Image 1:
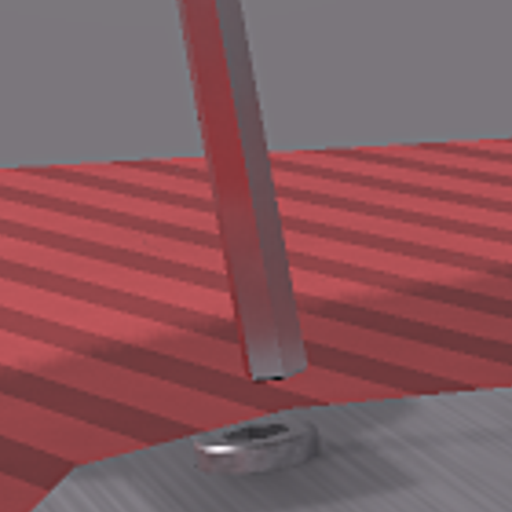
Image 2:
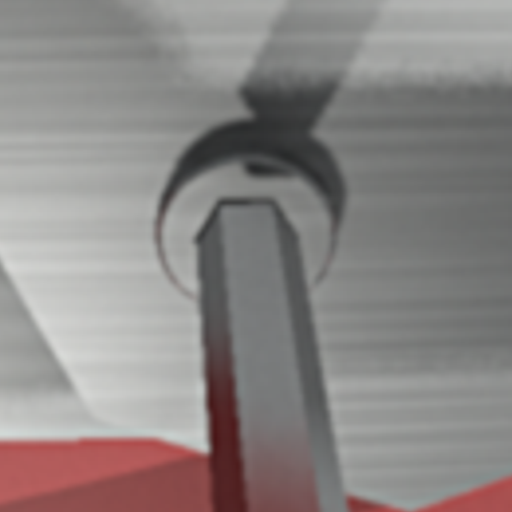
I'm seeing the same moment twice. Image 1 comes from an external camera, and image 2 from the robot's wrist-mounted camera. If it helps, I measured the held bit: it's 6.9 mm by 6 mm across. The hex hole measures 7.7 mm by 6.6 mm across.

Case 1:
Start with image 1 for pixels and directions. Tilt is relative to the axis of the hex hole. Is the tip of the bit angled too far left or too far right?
Too far right
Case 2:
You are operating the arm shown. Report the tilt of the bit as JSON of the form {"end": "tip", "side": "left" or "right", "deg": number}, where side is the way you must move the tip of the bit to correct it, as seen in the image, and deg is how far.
{"end": "tip", "side": "left", "deg": 3}
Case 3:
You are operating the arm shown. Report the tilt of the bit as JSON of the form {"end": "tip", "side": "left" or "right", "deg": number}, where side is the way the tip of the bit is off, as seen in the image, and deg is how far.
{"end": "tip", "side": "right", "deg": 3}
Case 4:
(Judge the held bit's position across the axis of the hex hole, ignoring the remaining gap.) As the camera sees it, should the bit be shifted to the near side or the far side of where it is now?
the near side
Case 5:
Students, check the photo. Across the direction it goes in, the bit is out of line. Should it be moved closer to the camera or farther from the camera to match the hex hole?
Closer
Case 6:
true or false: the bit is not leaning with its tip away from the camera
false
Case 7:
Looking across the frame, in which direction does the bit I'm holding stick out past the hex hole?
To the right.
